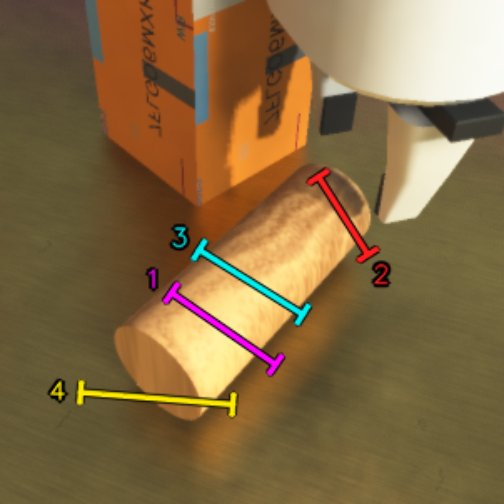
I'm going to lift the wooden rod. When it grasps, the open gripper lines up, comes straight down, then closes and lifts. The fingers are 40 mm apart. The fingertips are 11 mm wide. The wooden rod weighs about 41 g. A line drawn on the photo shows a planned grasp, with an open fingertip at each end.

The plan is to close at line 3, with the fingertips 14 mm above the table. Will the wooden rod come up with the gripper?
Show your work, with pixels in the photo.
Open fingertips: (199, 250) and (302, 314)
Way in: clear.
The fingers overlap it by 17 mm from their tips.
Width at the pads: 31 mm
Once gripped, the pads press on it head-on.
Weight: about 41 g
Center of mass: (252, 278), 1 mm horizontally from the middle of where it's gripped
The pads can hold that.
Answer: Yes
